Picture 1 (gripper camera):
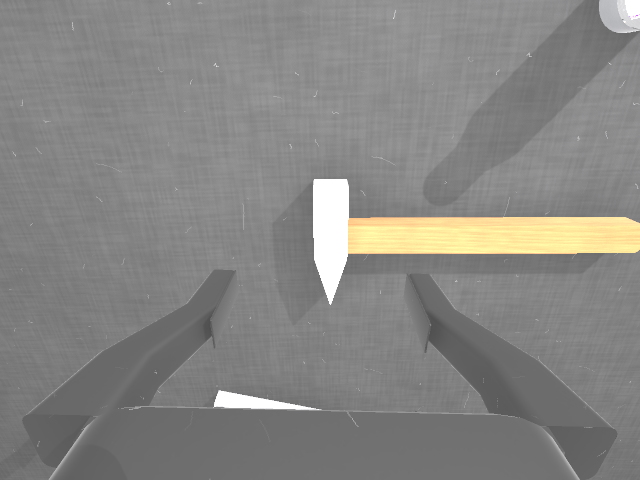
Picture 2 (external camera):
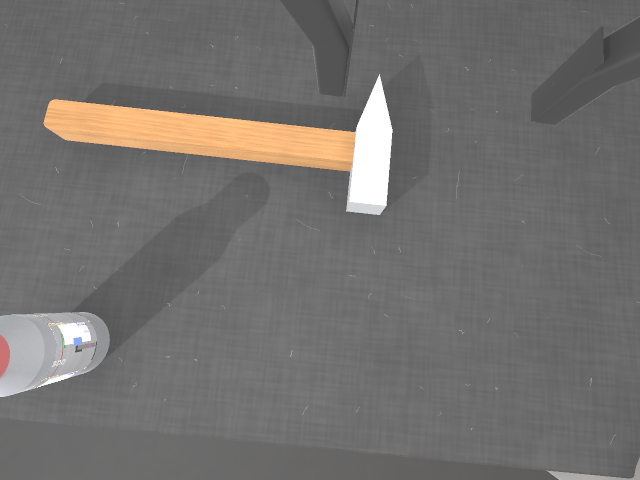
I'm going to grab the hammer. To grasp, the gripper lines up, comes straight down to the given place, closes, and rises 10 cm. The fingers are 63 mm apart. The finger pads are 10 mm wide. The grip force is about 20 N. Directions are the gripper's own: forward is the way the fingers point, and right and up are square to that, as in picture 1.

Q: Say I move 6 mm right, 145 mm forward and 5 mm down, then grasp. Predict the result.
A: It's held firmly, and lifts cleanly.

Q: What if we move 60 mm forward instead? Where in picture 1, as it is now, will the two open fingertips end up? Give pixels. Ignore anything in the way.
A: [263, 224] and [380, 226]

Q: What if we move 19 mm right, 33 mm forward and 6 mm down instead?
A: [295, 256] and [429, 259]

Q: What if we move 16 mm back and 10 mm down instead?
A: [227, 330] and [410, 334]

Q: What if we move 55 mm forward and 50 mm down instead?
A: [266, 307] and [374, 309]

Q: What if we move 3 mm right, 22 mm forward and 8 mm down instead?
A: [258, 272] and [399, 275]

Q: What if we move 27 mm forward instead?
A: [251, 251] and [392, 254]

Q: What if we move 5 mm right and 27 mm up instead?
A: [245, 216] and [428, 219]

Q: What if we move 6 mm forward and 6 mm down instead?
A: [242, 287] and [400, 290]
